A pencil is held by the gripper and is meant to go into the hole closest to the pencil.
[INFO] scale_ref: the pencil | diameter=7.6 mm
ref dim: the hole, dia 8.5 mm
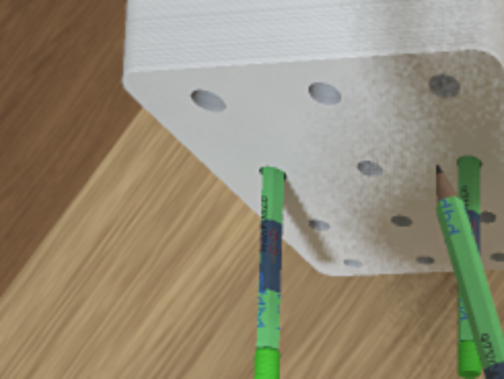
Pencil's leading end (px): [437, 165]
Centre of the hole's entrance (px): [444, 86]
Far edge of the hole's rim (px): [444, 98]
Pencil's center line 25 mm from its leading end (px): [463, 253]
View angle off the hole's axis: 51 degrees
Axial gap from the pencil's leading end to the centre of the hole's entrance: 24.4 mm
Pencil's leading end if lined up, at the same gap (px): [444, 171]
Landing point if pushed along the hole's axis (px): [437, 79]
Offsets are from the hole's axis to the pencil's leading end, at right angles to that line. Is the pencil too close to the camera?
Yes.
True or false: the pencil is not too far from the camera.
True
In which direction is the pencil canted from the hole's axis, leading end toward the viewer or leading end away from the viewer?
Away
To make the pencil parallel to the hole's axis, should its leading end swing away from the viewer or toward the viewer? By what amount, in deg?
3 degrees toward
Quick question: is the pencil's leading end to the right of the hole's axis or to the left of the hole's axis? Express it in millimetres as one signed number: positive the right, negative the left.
-1.8
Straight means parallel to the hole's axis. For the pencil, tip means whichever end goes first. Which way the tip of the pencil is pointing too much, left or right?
It points too much to the left.
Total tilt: 16 degrees
